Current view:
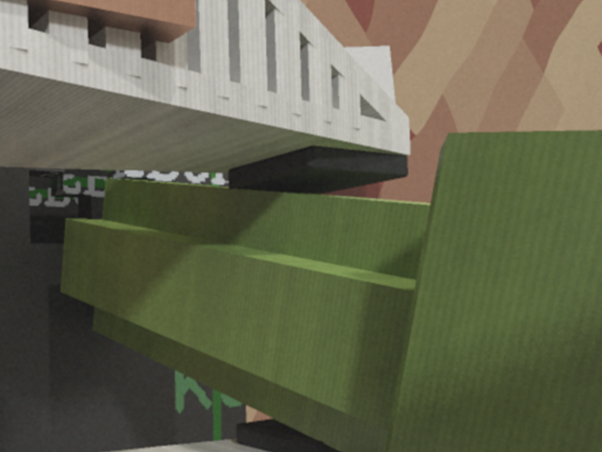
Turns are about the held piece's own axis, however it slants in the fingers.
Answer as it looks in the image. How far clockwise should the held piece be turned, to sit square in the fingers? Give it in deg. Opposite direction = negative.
0.0
